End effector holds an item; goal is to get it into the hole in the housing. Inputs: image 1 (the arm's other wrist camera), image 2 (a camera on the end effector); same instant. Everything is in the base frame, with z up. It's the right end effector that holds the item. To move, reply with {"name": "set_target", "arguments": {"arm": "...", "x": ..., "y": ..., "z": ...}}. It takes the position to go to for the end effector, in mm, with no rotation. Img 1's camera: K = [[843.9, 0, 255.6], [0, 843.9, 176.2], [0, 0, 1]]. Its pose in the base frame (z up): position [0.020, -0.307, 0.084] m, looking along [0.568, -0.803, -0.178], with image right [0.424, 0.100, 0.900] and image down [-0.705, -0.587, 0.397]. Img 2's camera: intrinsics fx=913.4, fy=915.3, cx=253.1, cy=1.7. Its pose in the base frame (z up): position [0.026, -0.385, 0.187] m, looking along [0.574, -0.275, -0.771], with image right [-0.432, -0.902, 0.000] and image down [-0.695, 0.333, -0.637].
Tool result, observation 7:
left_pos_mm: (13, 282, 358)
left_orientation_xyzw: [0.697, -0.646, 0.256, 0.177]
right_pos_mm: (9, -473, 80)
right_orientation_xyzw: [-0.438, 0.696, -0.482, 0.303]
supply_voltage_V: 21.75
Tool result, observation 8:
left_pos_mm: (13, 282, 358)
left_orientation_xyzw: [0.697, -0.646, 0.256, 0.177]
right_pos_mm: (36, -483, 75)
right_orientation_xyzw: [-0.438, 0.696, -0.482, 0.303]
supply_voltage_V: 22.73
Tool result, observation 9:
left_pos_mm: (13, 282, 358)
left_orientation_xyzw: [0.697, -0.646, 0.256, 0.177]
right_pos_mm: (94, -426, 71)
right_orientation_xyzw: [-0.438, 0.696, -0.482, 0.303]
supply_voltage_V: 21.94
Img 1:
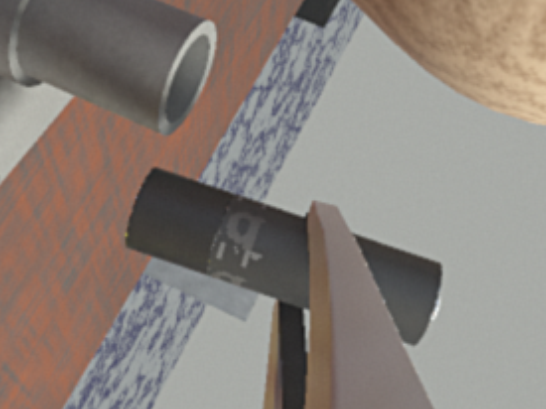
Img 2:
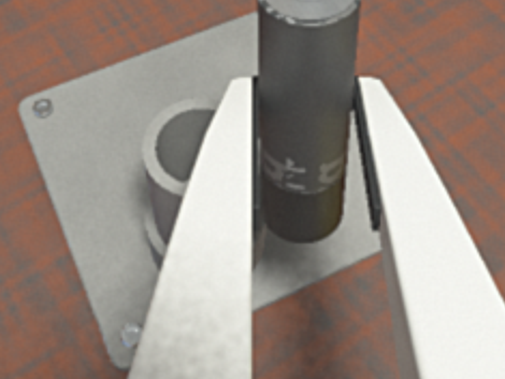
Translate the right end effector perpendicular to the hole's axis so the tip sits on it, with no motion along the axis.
{"name": "set_target", "arguments": {"arm": "right", "x": 115, "y": -415, "z": 71}}
